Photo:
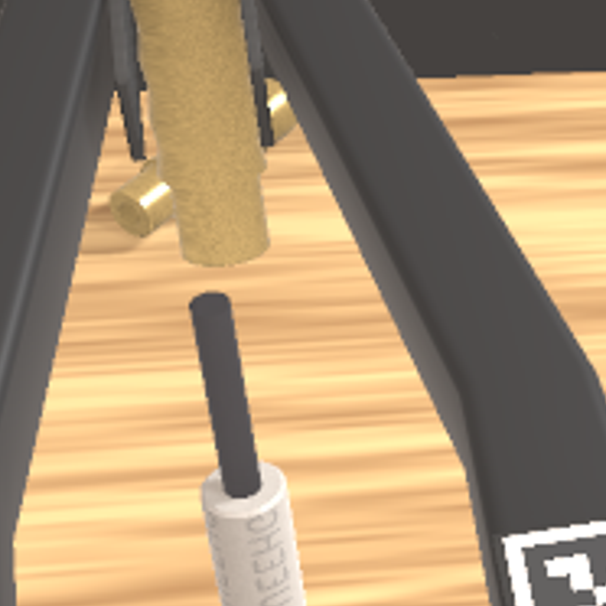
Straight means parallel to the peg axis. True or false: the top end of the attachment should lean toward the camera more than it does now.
True
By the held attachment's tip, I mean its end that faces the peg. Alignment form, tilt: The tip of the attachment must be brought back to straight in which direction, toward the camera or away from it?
The tip must be brought back 16° away from the camera.
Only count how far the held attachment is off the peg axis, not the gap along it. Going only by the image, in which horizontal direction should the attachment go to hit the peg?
Leftward
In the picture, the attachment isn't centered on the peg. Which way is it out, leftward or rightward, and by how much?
Rightward, 3.2 mm
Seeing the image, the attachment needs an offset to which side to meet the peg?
The left
